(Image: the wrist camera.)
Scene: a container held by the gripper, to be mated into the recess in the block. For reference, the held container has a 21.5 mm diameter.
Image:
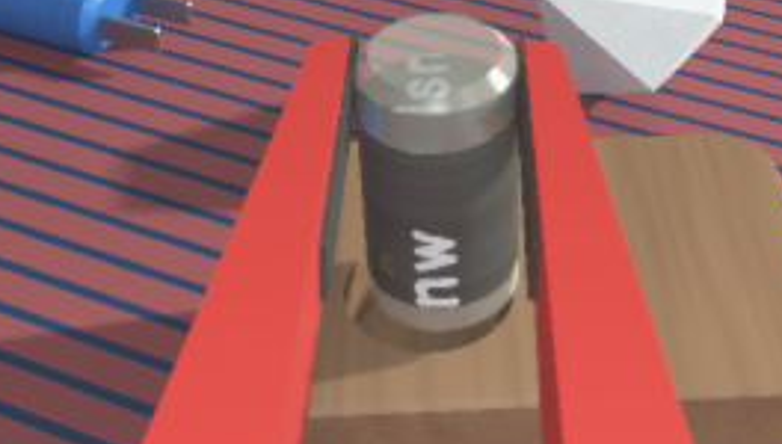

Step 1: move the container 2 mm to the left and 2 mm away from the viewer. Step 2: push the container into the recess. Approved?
No. Swing the container's top 3° to the right, pivoting on its lower end. Then make that move, and slide it straight in.
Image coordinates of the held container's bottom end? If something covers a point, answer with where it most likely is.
(444, 283)
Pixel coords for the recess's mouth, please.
(429, 287)
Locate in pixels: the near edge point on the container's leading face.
(443, 330)
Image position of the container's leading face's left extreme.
(383, 285)
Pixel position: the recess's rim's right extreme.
(514, 287)
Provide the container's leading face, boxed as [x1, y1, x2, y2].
[383, 239, 504, 330]
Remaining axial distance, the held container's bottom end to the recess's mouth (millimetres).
3 mm
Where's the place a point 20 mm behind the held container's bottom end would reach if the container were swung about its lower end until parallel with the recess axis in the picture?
(447, 172)
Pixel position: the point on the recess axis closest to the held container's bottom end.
(430, 272)
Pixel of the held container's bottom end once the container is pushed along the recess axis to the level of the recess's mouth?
(443, 298)
